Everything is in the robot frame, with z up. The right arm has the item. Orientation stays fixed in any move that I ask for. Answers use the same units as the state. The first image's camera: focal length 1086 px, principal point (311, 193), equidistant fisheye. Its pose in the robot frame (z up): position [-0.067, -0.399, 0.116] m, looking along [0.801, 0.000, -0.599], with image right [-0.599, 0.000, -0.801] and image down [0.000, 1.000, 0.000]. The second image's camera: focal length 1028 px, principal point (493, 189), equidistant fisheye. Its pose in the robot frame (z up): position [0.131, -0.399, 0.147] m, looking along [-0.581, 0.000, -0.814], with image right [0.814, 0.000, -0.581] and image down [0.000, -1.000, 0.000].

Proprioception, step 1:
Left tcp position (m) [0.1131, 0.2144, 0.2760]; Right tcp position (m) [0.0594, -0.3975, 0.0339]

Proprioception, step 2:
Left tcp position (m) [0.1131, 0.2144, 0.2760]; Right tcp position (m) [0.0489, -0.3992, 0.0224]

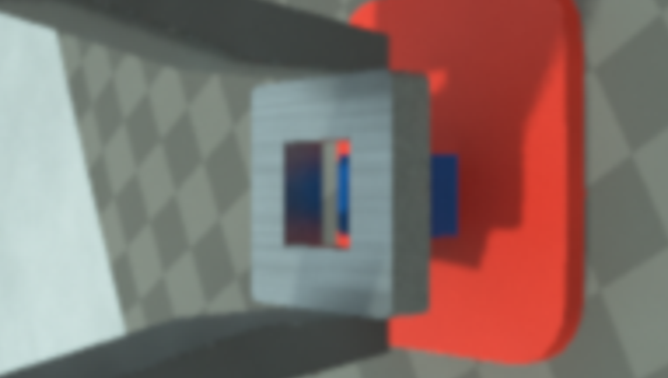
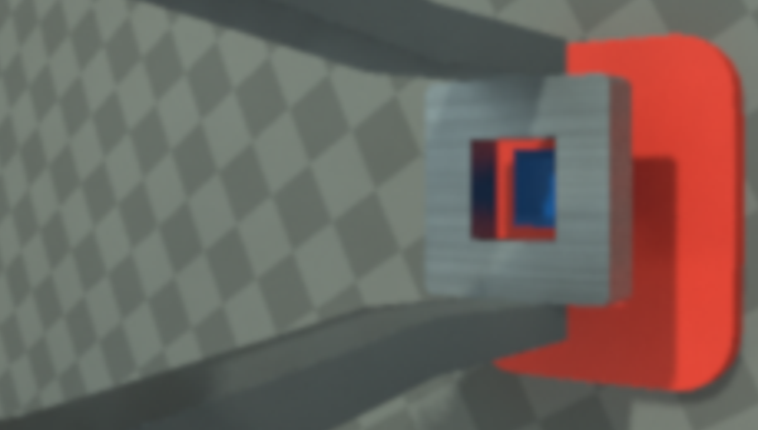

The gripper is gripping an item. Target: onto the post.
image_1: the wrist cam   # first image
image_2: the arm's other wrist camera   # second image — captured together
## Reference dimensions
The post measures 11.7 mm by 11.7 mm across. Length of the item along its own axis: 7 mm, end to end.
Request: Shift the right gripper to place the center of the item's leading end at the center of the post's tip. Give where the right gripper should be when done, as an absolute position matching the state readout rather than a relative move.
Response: [0.0489, -0.3989, 0.0222]
